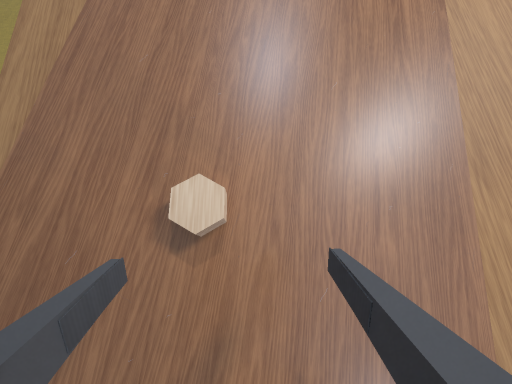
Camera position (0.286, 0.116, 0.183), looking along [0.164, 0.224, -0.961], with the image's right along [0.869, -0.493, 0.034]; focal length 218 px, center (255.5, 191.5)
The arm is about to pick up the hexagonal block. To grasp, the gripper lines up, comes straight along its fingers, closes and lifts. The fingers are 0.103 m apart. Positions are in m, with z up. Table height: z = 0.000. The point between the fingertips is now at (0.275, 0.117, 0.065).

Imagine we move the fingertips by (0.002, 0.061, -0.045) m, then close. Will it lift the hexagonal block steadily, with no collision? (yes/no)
yes

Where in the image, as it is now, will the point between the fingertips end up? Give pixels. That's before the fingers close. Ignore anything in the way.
(199, 188)

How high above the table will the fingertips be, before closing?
0.020 m
